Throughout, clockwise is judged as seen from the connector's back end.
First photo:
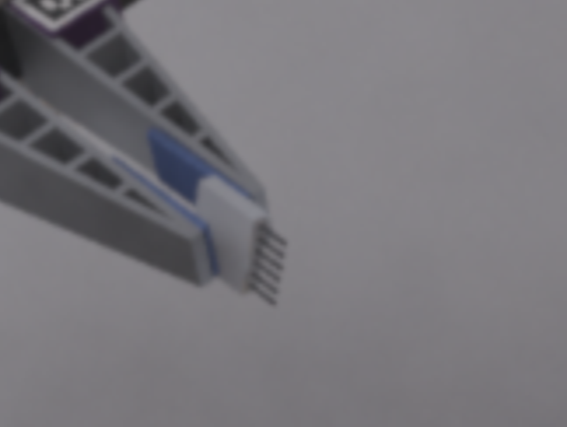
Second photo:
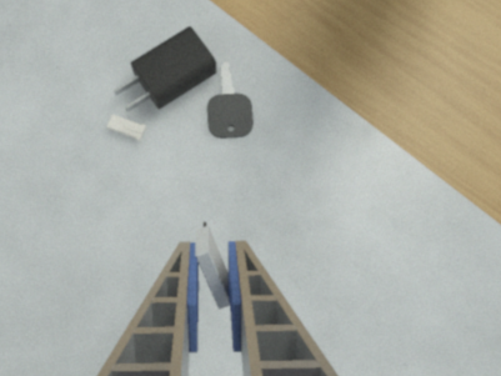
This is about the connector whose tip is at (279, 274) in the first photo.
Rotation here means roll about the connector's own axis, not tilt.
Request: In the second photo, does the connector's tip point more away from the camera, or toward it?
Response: away

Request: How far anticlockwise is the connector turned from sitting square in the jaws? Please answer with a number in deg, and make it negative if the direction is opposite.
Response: 19

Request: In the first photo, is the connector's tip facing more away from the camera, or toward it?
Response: toward
